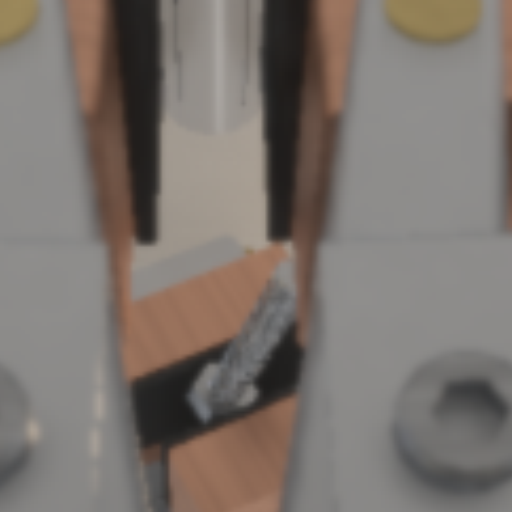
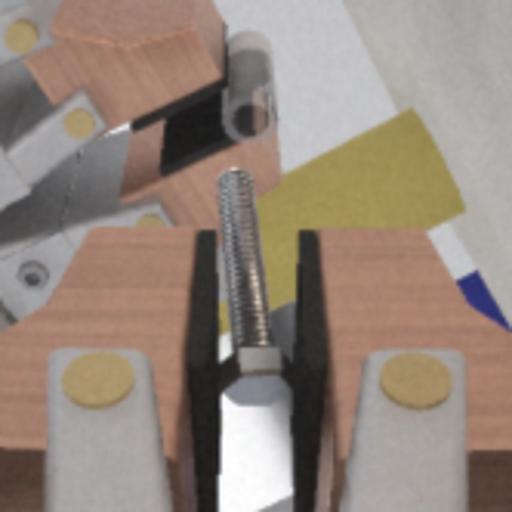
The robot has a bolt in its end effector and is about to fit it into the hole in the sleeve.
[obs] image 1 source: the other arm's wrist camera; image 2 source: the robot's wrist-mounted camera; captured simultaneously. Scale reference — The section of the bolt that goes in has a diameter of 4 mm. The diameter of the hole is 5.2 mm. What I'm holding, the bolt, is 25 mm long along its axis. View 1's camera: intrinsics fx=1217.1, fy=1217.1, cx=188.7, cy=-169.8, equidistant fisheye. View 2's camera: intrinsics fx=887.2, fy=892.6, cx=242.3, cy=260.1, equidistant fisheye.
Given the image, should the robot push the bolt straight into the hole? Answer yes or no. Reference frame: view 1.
No. Swing the bolt's back end 16° right and 5° to the far side, pivoting on its tip. Shift the bolt 8 mm left and 2 mm to the near side. Then push it straight in.
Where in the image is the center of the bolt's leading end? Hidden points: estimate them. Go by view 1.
[295, 274]
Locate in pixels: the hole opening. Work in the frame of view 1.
[212, 95]
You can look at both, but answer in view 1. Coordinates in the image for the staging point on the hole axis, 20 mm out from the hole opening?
[212, 242]
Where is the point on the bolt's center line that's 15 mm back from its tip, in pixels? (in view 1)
[247, 355]
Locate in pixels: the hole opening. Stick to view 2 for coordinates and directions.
[250, 120]
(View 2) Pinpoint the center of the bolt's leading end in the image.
[234, 179]
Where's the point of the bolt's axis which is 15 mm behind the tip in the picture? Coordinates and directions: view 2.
[247, 297]
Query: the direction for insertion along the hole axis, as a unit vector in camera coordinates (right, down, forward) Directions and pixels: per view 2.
[-0.01, -0.59, 0.80]
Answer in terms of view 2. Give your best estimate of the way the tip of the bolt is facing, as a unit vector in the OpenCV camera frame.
[-0.08, -0.79, 0.60]
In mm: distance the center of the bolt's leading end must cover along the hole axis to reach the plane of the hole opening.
28 mm
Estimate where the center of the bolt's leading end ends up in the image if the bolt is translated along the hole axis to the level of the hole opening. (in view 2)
[235, 69]
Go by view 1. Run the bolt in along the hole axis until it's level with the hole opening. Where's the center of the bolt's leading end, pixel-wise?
[312, 77]
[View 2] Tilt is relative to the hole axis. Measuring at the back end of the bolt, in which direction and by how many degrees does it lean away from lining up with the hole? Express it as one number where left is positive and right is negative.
-4°
